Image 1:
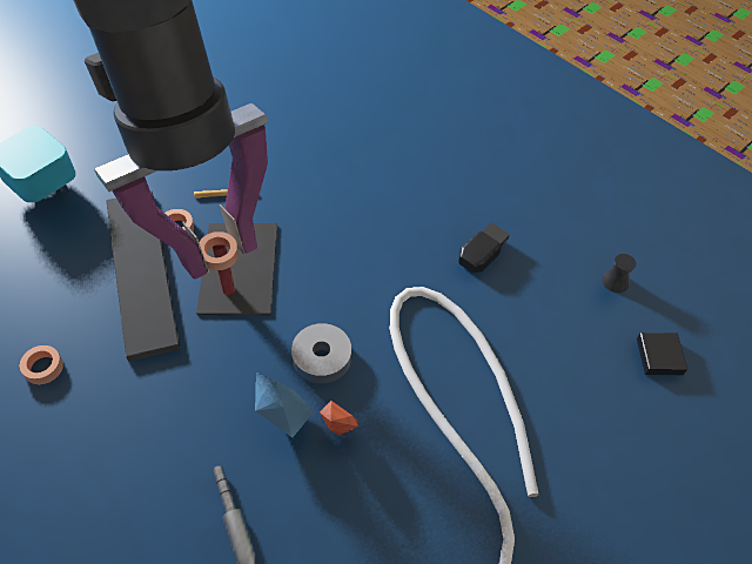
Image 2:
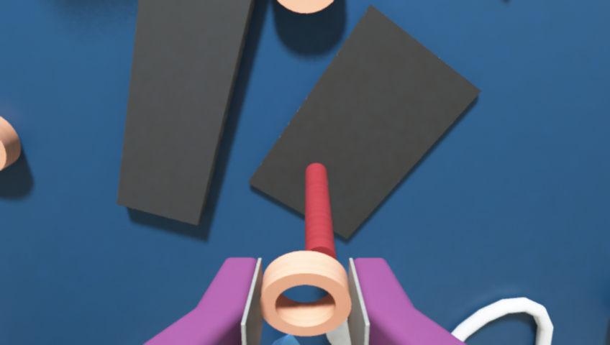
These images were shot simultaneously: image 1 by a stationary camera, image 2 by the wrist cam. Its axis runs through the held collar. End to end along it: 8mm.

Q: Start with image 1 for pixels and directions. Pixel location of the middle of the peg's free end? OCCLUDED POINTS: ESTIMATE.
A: [218, 244]
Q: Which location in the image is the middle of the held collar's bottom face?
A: [218, 255]
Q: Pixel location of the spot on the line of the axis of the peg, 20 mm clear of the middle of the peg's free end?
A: [214, 224]
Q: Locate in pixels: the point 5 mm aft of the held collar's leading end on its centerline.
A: [217, 250]
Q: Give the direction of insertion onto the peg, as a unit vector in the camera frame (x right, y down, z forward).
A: [-0.03, 0.58, 0.82]
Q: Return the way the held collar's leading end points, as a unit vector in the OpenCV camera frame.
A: [-0.06, 0.55, 0.83]
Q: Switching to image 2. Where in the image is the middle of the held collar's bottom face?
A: [305, 282]
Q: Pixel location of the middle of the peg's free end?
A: [320, 258]
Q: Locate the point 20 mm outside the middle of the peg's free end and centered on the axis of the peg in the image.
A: [323, 318]
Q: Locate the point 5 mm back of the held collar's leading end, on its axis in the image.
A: [305, 296]
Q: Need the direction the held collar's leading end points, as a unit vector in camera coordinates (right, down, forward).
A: [0.00, -0.50, 0.87]
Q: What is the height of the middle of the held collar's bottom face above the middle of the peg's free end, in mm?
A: 0.6 mm
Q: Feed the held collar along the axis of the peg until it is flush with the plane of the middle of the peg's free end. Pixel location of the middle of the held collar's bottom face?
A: [305, 281]
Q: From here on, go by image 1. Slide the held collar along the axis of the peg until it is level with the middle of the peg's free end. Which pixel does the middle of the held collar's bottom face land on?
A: [219, 255]
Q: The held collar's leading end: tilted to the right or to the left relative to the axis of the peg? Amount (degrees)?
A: left, 1°
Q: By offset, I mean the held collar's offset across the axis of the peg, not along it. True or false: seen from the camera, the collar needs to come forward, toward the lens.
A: False
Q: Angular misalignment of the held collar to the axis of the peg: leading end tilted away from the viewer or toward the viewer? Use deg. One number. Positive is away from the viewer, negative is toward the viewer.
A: +2
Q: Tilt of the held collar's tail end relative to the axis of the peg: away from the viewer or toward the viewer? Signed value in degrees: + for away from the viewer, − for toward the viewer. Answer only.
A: -2
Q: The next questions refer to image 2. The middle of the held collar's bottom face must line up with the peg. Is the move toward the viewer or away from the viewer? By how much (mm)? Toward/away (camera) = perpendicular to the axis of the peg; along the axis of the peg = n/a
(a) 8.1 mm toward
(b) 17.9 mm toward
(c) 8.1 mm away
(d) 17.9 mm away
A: a
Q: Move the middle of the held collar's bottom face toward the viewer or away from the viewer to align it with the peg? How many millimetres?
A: toward, 8.1 mm
